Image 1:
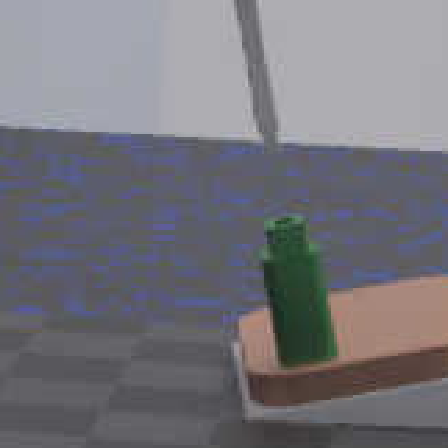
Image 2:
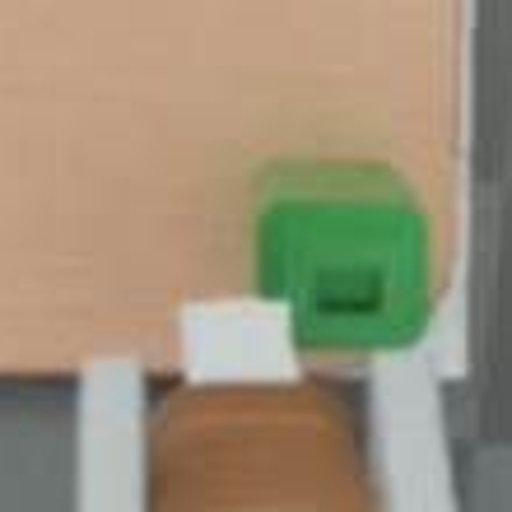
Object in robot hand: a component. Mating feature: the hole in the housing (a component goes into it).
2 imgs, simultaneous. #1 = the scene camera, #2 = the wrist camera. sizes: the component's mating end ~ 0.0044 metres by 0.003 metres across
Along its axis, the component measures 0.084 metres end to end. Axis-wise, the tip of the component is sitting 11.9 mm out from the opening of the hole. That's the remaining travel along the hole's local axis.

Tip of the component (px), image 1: x=272, y=153
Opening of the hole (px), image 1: x=283, y=221
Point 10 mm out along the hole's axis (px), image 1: x=274, y=170
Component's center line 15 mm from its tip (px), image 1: x=258, y=77
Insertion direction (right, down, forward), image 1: [0.17, 0.97, 0.14]
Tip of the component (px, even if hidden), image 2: x=233, y=319
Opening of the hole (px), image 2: x=348, y=291
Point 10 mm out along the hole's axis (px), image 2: x=358, y=319
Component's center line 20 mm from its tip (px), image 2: x=242, y=387
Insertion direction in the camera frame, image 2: [0.02, -0.14, 0.99]
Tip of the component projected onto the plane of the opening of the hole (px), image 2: x=228, y=285
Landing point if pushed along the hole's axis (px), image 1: x=283, y=213
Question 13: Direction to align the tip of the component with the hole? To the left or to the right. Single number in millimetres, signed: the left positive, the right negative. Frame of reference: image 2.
-8
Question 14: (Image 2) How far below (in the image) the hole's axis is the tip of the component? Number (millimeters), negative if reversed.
0
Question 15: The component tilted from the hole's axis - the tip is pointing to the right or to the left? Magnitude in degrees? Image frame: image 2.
0°
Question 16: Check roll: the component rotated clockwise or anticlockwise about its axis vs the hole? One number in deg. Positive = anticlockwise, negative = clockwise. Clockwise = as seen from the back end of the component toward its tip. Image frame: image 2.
+2
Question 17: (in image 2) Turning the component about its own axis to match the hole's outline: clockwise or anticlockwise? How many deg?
Clockwise, 2°
